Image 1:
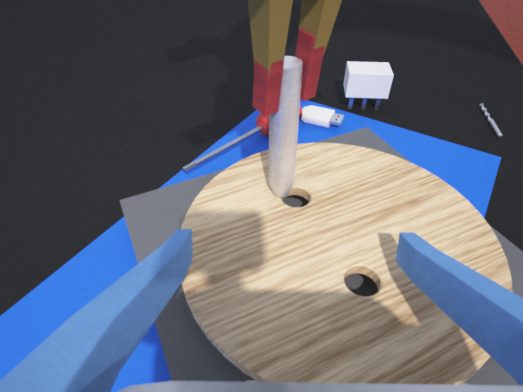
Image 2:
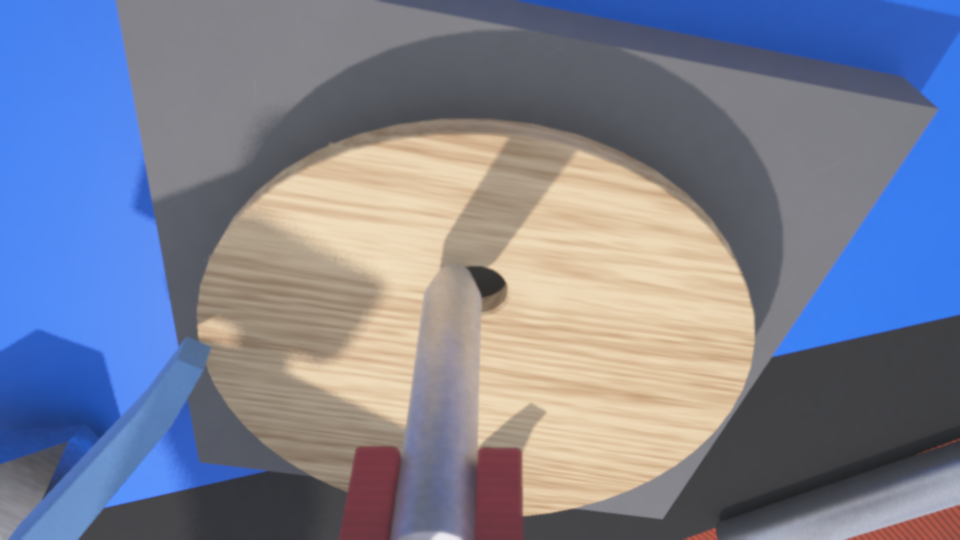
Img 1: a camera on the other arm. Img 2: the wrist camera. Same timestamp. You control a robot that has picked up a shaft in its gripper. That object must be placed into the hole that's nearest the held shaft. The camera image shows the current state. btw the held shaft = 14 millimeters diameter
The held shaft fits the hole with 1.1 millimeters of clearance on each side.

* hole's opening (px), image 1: x=295, y=196
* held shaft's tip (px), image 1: x=281, y=191
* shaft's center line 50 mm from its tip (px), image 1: x=284, y=109
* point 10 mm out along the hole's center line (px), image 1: x=297, y=182
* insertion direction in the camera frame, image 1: [0.01, 0.72, 0.69]
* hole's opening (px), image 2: x=476, y=291
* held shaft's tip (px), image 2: x=454, y=278
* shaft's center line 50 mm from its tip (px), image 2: x=440, y=442
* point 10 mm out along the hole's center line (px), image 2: x=475, y=318
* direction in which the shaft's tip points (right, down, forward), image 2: [0.01, -0.61, 0.79]
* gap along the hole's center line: 2 mm
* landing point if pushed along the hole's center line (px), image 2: x=454, y=273
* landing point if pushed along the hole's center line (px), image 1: x=281, y=194
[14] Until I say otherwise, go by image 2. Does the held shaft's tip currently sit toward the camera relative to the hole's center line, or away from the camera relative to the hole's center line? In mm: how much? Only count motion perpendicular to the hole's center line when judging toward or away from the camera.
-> toward, 6 mm
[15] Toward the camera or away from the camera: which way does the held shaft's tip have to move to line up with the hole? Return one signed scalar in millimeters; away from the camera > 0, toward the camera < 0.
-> 6
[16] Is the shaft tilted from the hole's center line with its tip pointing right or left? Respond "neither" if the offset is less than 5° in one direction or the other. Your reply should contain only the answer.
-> neither
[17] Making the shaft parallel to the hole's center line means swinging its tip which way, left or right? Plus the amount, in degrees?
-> right, 1°
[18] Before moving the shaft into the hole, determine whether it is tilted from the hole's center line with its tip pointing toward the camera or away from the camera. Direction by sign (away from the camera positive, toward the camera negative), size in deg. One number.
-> 2
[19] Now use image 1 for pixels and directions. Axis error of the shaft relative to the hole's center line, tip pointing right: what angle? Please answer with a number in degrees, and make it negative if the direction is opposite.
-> 0
